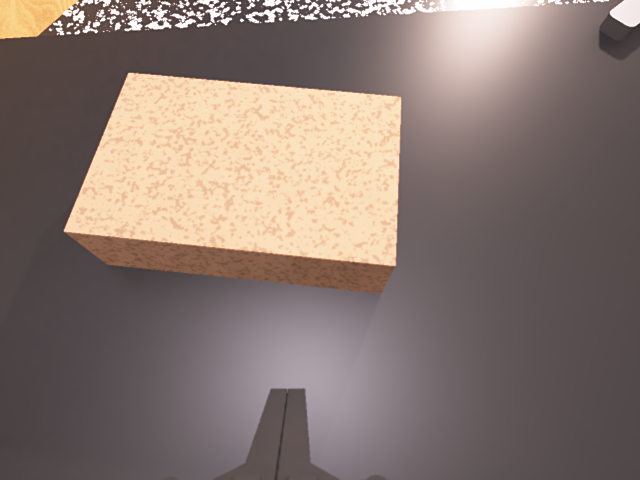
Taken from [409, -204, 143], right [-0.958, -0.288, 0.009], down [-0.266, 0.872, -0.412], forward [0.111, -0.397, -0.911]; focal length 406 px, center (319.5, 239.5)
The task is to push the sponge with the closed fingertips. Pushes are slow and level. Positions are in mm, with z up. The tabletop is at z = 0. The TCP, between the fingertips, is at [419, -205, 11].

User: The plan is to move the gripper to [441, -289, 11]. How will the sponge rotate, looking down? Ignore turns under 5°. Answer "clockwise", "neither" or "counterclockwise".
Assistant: counterclockwise
